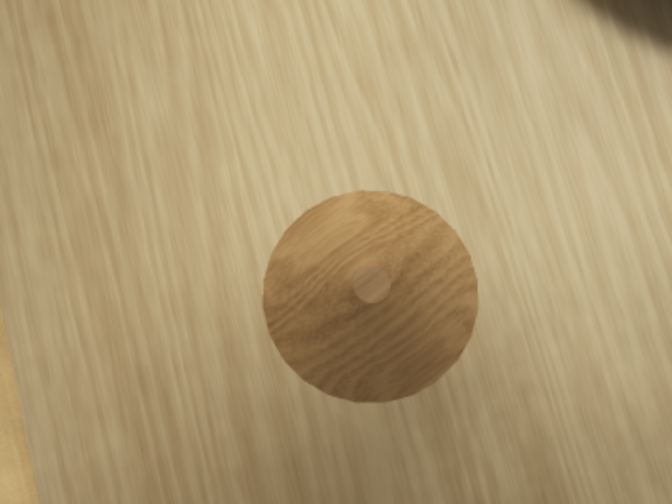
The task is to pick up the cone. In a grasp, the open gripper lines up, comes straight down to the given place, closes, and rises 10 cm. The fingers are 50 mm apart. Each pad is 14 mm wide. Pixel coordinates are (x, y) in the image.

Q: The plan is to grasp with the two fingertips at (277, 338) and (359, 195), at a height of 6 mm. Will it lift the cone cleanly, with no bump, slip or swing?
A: No.
